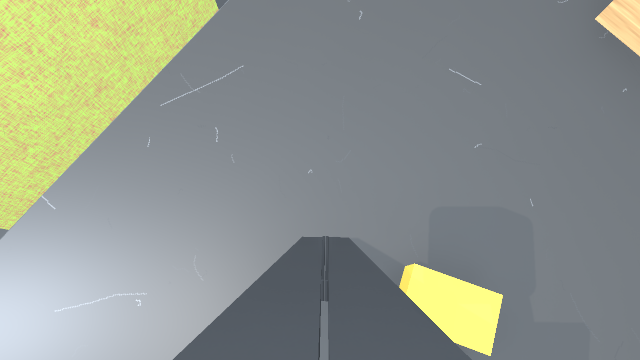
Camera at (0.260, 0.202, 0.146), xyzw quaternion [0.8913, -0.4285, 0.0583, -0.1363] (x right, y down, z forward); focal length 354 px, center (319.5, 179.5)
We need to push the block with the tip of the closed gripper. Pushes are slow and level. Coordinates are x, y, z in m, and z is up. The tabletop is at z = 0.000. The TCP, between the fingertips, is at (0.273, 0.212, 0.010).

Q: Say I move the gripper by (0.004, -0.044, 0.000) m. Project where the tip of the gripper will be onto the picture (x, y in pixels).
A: (428, 312)

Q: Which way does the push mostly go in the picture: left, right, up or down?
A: right

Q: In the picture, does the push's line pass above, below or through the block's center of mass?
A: Below it

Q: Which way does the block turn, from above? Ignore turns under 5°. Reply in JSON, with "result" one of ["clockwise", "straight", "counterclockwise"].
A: {"result": "counterclockwise"}
